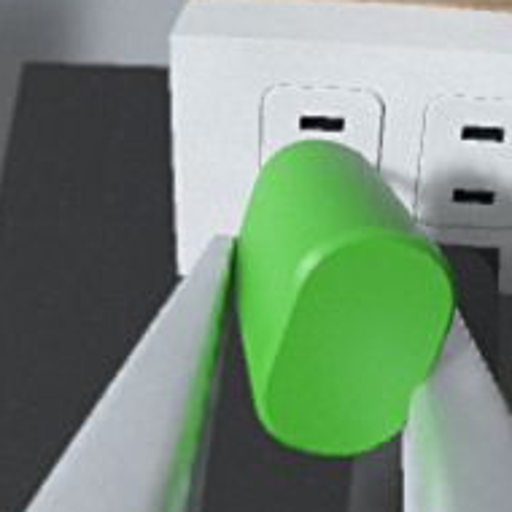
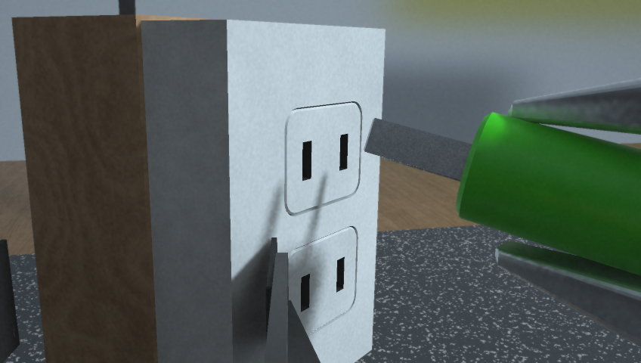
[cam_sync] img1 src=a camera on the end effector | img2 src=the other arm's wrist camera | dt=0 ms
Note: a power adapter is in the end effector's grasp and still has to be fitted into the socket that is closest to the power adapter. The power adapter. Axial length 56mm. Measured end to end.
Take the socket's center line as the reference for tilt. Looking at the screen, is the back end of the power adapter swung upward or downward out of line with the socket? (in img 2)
downward
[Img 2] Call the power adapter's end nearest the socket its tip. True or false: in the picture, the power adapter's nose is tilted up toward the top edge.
True
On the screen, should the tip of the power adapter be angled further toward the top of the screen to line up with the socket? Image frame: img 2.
No
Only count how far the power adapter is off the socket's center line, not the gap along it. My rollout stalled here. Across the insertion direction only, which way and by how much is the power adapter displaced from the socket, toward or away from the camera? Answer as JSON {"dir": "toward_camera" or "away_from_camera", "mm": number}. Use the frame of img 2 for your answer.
{"dir": "toward_camera", "mm": 1.1}
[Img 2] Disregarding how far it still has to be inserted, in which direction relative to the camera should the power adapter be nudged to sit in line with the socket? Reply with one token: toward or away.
away
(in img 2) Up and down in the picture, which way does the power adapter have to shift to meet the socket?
Down
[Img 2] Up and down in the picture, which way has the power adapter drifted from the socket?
Up
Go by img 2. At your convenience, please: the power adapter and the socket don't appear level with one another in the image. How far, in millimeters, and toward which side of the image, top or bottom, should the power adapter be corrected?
Toward the bottom, 4.8 mm
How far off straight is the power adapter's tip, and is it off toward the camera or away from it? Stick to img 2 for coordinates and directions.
14°, toward the camera
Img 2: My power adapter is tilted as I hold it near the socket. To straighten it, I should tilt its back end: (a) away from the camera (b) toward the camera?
b
